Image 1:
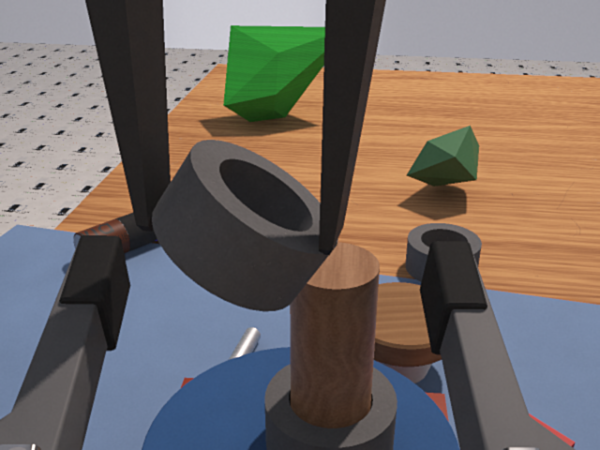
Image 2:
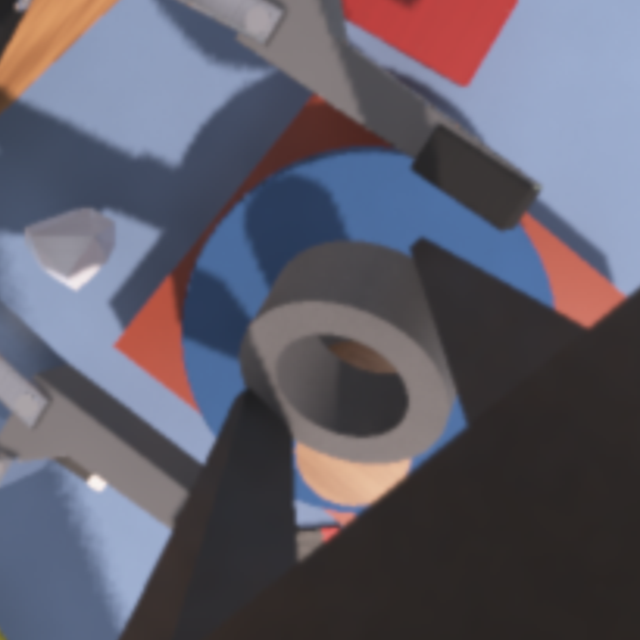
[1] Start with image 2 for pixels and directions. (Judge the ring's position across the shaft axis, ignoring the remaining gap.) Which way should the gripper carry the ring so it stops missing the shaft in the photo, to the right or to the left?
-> It should carry it to the left.
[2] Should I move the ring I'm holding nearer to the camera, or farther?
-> I should move it farther.
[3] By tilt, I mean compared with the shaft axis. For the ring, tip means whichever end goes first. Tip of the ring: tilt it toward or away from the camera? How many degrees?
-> Away, 28°
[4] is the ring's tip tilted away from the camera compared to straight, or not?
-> no
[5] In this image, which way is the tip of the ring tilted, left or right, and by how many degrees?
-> Right, 19 degrees
